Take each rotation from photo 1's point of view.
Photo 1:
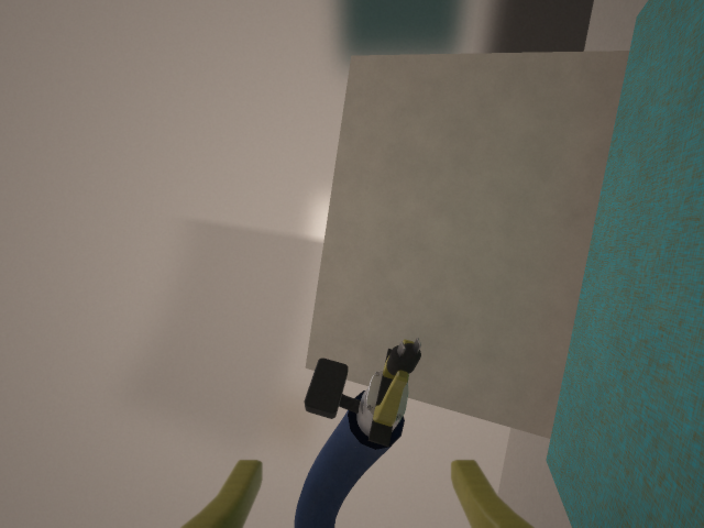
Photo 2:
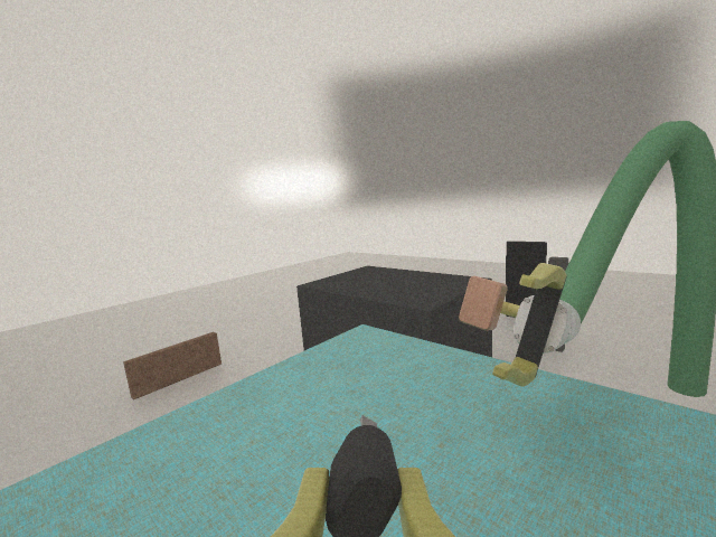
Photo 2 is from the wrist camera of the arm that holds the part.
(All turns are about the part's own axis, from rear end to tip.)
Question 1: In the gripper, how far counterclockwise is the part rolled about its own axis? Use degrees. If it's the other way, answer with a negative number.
30

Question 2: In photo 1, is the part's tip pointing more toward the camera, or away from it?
toward
